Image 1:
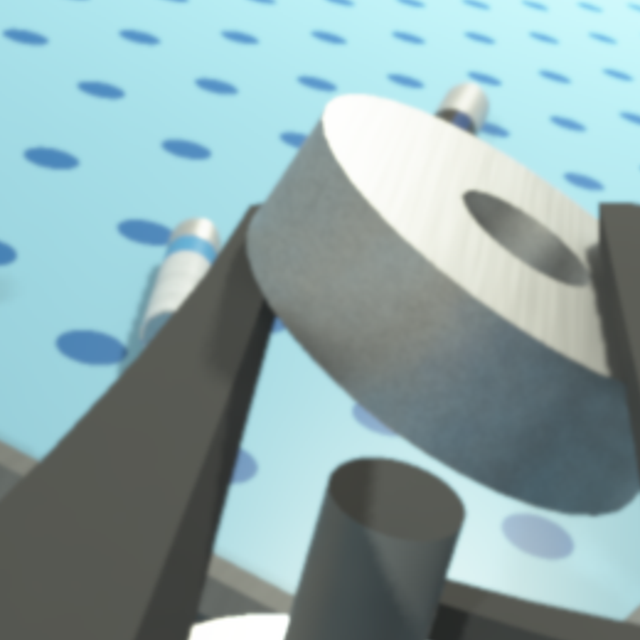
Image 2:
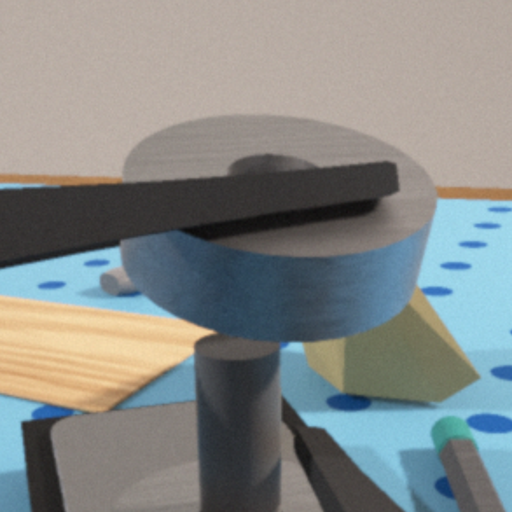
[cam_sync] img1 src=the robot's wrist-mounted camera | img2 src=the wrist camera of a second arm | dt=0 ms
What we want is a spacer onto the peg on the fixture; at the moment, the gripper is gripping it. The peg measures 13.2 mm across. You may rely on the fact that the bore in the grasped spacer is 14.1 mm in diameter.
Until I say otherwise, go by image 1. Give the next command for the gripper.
Swing the spacer's top 18° left and 3° to the near side, pivoting on its lower end. Move the spacer 0.46 cm to the near side. Then push it straight on.
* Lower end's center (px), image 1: [446, 348]
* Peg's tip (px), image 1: [397, 497]
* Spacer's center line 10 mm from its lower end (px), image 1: [507, 264]
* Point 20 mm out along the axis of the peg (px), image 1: [456, 303]
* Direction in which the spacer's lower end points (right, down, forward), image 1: [-0.55, 0.81, 0.20]
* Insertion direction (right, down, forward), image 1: [-0.27, 0.93, 0.25]
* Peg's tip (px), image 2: [236, 344]
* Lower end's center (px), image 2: [265, 257]
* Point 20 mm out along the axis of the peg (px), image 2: [233, 215]
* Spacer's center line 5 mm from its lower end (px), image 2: [270, 227]
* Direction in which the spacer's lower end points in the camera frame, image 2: [-0.02, 0.80, 0.60]
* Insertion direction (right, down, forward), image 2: [0.07, 0.94, 0.33]
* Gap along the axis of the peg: 1.34 cm
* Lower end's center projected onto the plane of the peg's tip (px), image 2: [266, 342]
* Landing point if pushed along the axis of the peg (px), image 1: [408, 473]

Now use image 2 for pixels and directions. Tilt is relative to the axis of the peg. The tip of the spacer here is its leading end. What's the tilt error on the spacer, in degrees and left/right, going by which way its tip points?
7° left

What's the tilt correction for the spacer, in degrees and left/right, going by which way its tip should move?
7° right

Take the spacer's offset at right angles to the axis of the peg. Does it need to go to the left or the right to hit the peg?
left

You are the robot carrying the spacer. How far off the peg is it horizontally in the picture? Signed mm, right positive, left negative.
+4.5 mm
